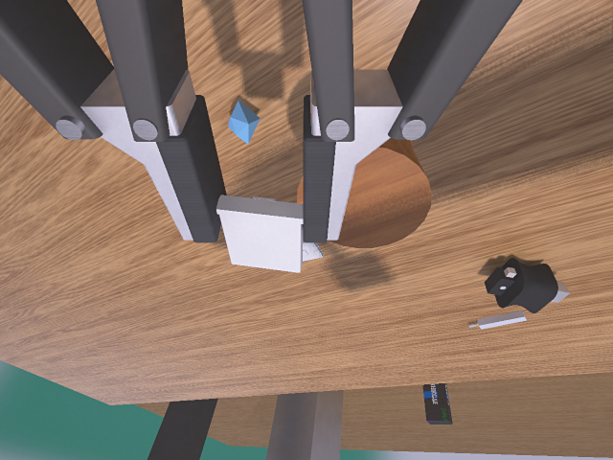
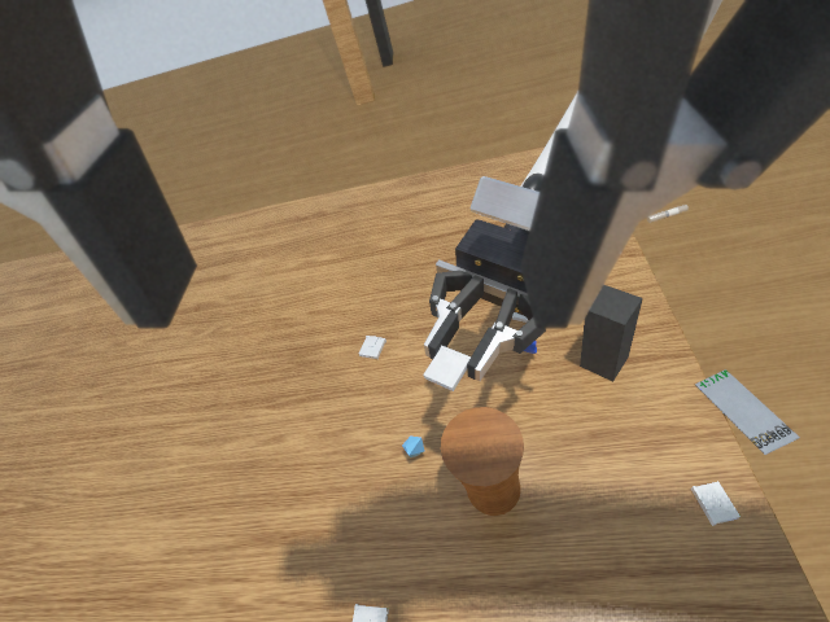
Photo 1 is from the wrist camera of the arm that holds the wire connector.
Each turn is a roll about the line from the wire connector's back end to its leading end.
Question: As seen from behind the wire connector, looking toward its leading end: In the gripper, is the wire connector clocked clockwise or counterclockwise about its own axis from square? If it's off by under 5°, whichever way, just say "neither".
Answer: Clockwise
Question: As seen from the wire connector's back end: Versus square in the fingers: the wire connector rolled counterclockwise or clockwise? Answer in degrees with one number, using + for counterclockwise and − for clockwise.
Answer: -9
